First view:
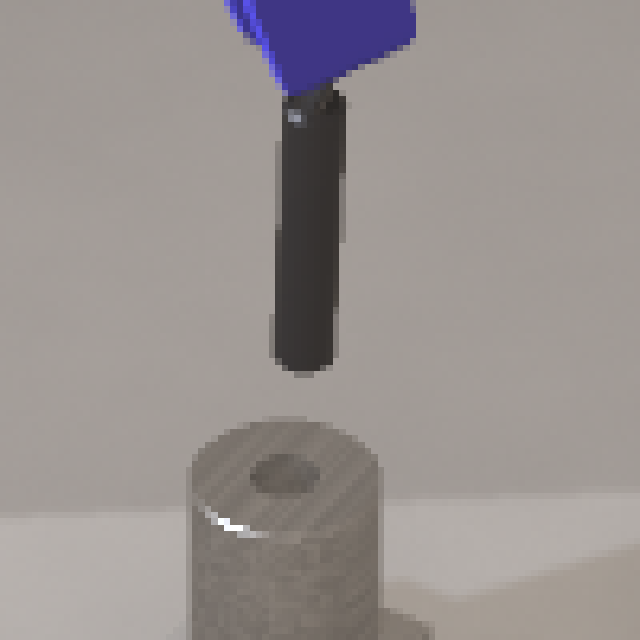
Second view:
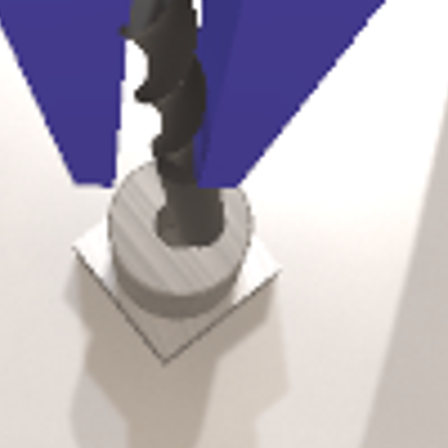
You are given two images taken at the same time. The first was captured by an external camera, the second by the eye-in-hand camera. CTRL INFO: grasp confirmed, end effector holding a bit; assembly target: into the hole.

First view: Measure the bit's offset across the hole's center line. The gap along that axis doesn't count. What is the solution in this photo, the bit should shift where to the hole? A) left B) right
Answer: A
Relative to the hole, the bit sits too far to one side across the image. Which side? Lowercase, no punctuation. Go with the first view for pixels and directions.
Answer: right
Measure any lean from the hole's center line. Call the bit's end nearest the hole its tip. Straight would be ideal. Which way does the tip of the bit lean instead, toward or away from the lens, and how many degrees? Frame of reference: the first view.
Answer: Away from the lens, 5°
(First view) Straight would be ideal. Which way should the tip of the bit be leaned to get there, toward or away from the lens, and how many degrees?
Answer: Toward the lens, 5°
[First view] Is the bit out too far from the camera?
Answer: Yes
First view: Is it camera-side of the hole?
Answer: No.
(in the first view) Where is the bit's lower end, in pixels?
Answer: (303, 357)
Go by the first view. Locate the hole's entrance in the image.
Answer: (285, 476)
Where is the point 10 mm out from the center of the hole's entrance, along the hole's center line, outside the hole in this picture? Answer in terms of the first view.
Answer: (285, 391)
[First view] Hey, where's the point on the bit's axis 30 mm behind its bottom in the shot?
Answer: (314, 105)
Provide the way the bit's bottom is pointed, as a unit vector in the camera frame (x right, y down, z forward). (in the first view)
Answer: [0.01, 0.65, 0.76]
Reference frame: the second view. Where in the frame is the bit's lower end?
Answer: (200, 223)
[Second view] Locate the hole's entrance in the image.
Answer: (180, 224)
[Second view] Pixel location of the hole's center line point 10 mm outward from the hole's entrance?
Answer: (182, 206)
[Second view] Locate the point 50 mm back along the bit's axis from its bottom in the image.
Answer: (169, 87)
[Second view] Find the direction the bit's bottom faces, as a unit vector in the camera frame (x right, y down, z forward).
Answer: [0.10, 0.29, 0.95]
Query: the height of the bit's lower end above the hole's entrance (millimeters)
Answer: 12 mm
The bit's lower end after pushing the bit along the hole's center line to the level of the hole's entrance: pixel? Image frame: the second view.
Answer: (196, 243)
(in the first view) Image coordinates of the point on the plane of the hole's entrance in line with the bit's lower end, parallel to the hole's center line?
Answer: (302, 457)
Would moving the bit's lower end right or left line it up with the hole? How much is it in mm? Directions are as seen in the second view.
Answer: Left, 2 mm
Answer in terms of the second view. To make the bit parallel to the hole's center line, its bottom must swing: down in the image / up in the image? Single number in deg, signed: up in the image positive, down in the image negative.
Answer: 0
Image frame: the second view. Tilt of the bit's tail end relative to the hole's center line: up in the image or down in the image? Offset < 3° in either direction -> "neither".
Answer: neither
